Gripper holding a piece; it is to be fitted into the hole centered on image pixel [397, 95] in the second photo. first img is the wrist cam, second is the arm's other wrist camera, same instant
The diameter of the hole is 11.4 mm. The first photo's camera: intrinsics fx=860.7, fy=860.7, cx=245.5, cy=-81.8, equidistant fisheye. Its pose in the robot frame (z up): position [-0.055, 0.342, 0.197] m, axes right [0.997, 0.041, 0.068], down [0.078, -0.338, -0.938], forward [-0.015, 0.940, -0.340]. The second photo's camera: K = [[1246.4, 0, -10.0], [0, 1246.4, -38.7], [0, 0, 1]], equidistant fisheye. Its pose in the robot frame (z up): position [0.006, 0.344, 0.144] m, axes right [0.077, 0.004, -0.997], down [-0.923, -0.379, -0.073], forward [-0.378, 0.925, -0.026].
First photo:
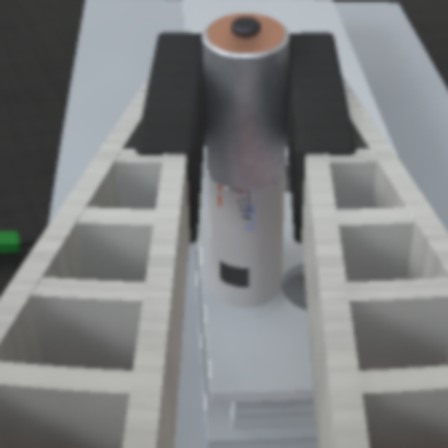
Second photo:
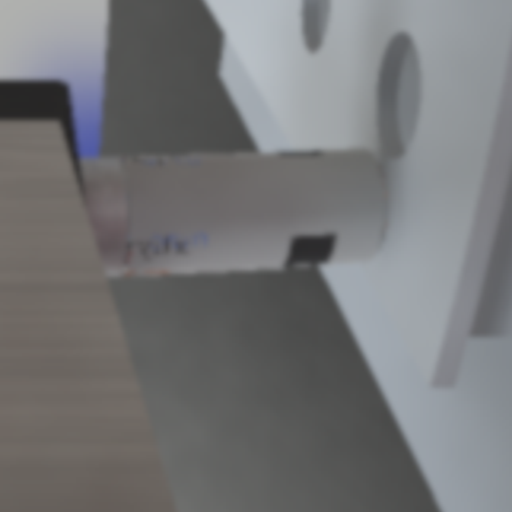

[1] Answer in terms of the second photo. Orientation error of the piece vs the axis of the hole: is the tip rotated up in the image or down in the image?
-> up
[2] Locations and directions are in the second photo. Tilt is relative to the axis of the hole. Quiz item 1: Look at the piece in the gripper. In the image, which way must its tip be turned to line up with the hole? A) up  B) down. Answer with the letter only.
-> B
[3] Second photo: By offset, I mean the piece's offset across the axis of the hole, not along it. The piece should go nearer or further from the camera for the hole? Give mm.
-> Nearer, 4.6 mm.
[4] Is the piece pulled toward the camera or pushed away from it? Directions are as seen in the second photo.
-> pushed
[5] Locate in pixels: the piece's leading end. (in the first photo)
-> [246, 283]
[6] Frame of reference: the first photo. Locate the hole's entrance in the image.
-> [318, 286]
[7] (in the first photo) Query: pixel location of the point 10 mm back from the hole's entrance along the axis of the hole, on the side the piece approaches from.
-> [326, 238]
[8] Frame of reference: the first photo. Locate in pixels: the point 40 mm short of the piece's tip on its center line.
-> [245, 59]
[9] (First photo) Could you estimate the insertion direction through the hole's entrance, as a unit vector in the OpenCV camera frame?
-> [-0.07, 0.94, 0.34]
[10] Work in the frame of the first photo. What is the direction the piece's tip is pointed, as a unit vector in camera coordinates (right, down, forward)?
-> [0.00, 0.92, 0.39]
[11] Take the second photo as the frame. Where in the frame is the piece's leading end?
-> [368, 204]
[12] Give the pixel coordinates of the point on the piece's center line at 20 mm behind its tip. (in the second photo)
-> [154, 215]
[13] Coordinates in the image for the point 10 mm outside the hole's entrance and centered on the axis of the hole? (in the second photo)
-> [290, 89]
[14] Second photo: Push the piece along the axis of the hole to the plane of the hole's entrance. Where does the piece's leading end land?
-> [374, 205]
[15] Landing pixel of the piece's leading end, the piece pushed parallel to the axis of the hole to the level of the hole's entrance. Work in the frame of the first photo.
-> [246, 286]
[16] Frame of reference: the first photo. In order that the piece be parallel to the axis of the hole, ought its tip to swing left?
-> yes
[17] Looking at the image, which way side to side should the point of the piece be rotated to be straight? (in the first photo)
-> Left
